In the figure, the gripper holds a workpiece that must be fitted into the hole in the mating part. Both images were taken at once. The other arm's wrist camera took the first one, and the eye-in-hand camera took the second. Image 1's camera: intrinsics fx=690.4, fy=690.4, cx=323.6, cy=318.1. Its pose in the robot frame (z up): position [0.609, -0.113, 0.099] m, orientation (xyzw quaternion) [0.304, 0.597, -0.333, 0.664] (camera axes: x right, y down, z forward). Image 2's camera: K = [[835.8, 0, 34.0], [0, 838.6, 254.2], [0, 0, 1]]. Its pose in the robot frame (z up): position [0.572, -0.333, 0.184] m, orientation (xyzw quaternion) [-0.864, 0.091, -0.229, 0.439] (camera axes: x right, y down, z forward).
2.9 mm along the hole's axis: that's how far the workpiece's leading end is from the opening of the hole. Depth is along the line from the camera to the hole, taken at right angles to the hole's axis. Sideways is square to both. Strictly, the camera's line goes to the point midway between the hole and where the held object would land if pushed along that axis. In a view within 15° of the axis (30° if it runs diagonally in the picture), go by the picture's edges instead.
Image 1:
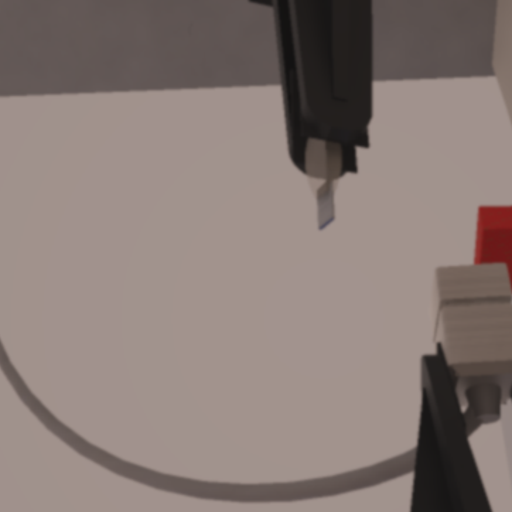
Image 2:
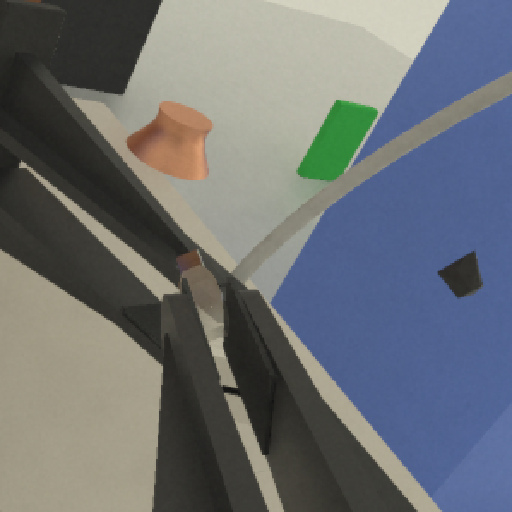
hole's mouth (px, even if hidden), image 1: (465, 289)
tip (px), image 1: (326, 224)
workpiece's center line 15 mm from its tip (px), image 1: (323, 165)
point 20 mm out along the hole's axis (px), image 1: (453, 216)
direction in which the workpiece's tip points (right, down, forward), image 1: [0.04, 0.86, -0.51]
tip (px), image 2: (186, 255)
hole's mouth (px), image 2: (231, 390)
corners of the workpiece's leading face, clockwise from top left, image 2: (174, 257), (197, 248), (199, 252), (176, 261)
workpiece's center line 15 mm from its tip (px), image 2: (201, 295)
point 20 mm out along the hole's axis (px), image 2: (254, 454)
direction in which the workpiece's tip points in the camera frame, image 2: [-0.01, -0.46, 0.89]
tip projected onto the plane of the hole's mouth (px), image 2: (184, 248)
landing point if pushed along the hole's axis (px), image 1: (327, 236)
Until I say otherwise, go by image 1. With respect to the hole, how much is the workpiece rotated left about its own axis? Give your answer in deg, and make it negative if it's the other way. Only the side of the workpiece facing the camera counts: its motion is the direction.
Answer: -42
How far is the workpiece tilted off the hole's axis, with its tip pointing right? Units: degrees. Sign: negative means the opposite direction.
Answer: 0
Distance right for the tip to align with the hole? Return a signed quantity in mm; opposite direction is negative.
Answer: 26.4
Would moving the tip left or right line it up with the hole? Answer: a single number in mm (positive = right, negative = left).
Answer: 26.4
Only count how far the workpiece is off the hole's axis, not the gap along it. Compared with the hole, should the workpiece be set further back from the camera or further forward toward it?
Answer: Further back
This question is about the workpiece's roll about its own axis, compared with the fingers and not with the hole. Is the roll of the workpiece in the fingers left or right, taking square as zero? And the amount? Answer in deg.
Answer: 22° right
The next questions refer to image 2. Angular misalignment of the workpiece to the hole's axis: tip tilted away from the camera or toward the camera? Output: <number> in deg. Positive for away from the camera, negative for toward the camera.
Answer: 0
